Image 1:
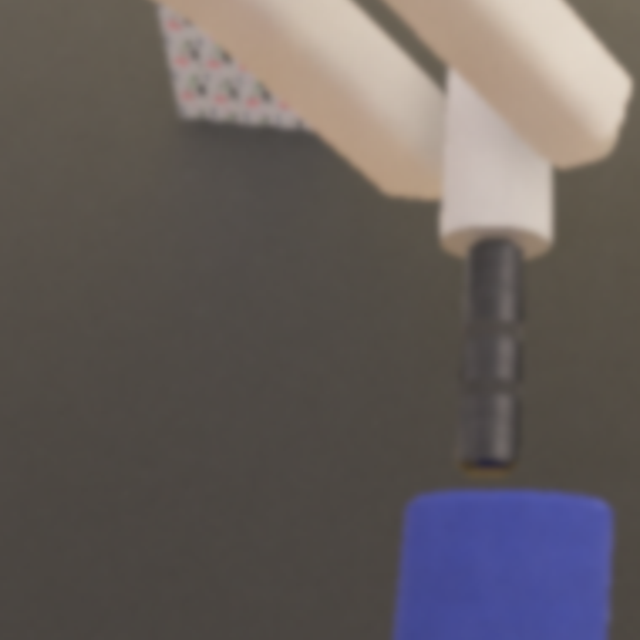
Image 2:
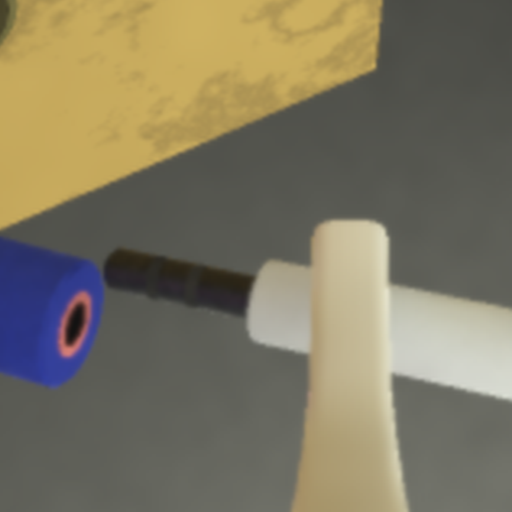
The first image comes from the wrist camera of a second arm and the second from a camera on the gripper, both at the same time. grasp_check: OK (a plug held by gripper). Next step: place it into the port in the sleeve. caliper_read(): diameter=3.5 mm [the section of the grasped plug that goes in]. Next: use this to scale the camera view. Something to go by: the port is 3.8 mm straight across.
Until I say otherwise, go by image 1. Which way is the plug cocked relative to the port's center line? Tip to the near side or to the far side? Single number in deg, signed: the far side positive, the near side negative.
-2
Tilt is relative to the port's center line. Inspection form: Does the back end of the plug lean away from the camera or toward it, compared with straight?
The back end leans 2° away from the camera.
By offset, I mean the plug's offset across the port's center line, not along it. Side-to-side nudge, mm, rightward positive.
1 mm
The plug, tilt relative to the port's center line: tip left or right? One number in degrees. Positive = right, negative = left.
3
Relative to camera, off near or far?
Far
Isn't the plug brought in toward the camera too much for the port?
No
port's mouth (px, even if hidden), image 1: (511, 503)
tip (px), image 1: (487, 473)
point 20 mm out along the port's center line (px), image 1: (537, 154)
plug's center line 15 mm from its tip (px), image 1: (496, 228)
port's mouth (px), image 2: (74, 324)
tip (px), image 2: (110, 267)
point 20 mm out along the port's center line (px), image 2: (296, 385)
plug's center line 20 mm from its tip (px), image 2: (334, 315)
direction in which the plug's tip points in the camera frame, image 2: [-0.94, -0.11, 0.33]
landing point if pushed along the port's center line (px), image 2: (86, 261)
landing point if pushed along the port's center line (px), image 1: (484, 513)
